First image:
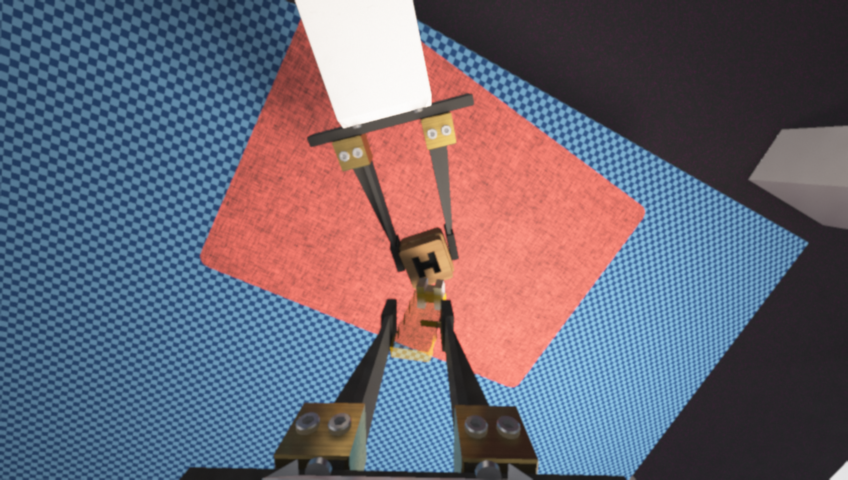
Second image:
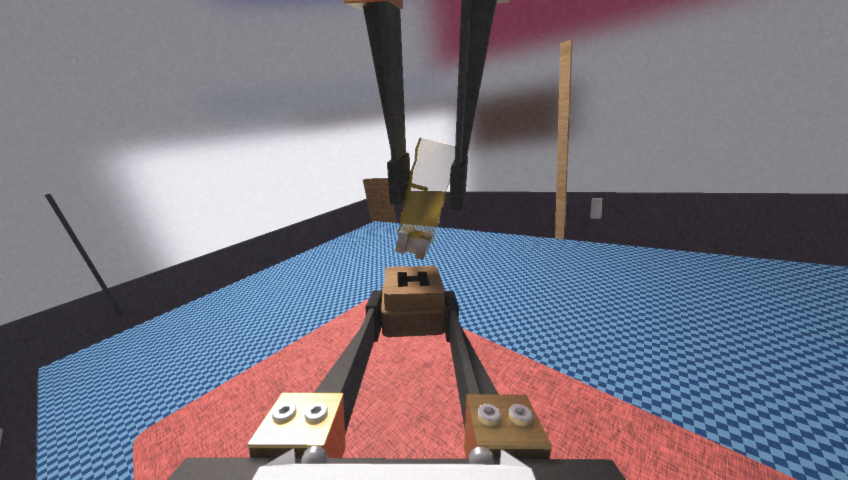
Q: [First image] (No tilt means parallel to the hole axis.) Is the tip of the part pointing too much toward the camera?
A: Yes
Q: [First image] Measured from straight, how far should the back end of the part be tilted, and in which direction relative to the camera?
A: 2.6°, toward the camera
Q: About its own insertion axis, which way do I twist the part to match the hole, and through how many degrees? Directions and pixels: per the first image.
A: Counterclockwise, through 17.2 degrees.
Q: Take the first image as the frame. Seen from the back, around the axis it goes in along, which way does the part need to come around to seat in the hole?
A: Counterclockwise
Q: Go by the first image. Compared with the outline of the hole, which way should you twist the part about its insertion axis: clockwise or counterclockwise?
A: Twist it counterclockwise.
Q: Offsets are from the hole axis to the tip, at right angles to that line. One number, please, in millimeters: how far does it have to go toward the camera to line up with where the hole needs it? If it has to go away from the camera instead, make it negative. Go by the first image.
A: +12.2 mm
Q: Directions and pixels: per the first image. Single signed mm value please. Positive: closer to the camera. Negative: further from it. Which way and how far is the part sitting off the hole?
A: -12.2
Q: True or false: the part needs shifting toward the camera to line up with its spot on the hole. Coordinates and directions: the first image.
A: True
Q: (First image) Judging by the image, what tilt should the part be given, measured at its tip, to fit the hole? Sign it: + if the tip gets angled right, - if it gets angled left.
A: -11.5°
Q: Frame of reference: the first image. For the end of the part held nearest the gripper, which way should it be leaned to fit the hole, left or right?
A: right
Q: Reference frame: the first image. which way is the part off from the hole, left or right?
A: right
